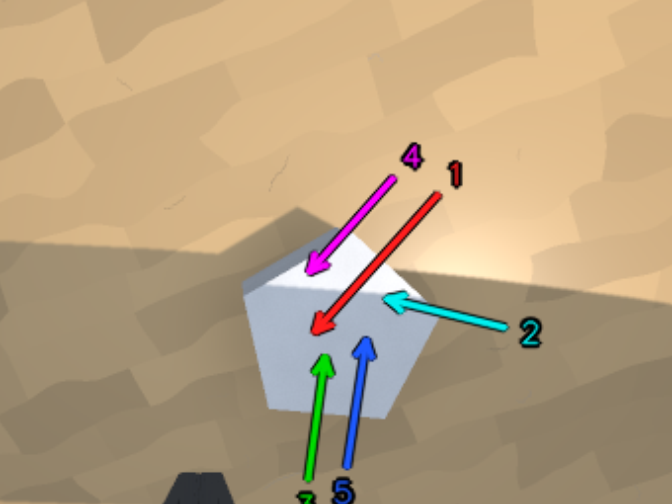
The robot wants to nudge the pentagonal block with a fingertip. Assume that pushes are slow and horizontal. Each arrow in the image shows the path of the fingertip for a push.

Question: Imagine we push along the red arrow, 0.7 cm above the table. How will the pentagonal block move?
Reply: It slides along with almost no turn.
